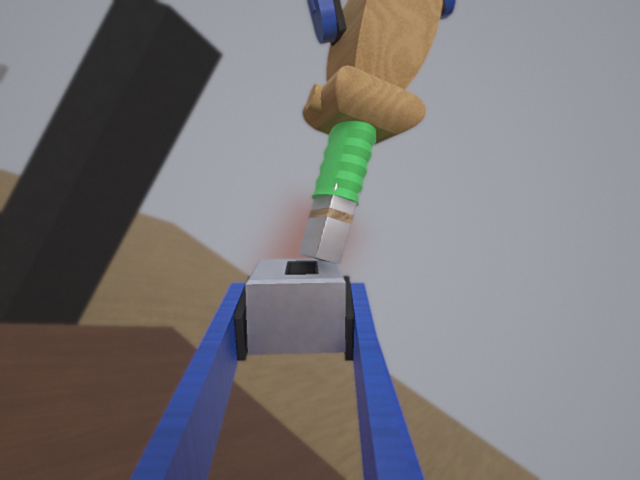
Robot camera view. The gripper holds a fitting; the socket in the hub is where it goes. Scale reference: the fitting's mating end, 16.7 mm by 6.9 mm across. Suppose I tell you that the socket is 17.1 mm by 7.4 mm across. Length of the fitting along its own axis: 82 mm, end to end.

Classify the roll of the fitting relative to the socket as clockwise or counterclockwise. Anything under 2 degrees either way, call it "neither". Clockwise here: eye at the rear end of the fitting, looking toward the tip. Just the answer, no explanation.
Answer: counterclockwise
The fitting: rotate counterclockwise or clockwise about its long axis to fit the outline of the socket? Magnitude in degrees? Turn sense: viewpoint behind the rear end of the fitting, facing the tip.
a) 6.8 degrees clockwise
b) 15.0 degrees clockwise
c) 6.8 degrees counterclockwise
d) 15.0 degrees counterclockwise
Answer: b
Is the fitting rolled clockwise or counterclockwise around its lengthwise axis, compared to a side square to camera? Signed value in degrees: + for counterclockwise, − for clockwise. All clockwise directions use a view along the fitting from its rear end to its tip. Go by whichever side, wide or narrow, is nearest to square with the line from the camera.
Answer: +17.9
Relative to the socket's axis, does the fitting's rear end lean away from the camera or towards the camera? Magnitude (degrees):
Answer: away, 11.7 degrees
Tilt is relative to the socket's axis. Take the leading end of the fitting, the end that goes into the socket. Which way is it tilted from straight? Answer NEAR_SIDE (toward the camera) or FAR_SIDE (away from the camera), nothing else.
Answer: NEAR_SIDE
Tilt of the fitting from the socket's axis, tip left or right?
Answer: left
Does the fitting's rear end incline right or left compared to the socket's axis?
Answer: right
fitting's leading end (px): (318, 258)
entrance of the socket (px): (301, 267)
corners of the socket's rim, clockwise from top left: (289, 261), (315, 260), (316, 274), (286, 274)
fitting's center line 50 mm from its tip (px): (366, 83)
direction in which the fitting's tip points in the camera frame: [-0.26, 0.96, -0.08]
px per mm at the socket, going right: 3.8
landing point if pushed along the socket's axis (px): (318, 266)
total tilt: 20.0 degrees
